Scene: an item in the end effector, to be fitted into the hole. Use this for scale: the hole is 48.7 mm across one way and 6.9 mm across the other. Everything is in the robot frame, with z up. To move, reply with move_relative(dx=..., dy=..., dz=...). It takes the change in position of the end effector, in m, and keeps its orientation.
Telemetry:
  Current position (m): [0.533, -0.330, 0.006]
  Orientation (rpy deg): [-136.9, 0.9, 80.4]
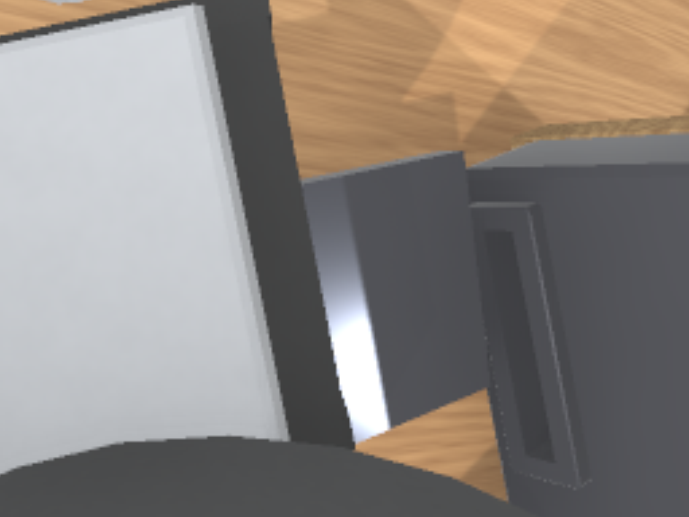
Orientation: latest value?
[-136.9, 0.9, 80.4]
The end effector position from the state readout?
[0.533, -0.330, 0.006]
